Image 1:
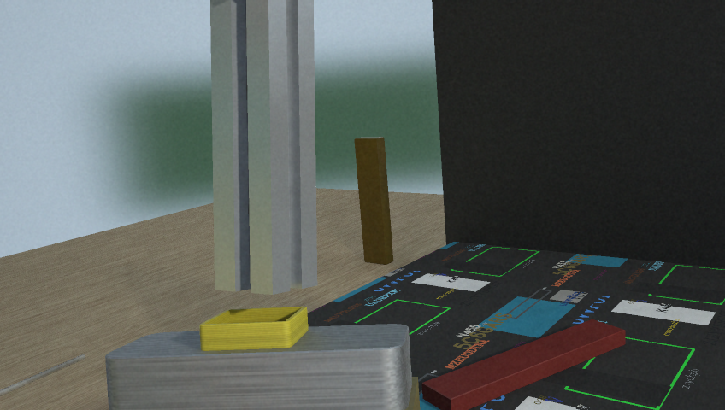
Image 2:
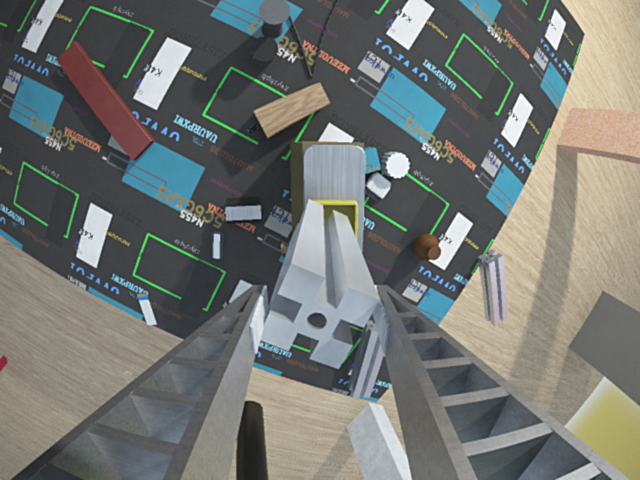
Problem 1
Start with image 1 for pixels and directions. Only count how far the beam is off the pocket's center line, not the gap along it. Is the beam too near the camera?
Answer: No
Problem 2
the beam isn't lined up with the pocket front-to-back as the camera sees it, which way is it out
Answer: back, away from the camera
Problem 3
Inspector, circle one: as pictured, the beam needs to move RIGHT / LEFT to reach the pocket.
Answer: Left
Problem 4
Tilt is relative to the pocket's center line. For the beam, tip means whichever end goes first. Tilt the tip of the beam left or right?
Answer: Right
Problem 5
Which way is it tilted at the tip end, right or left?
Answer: left
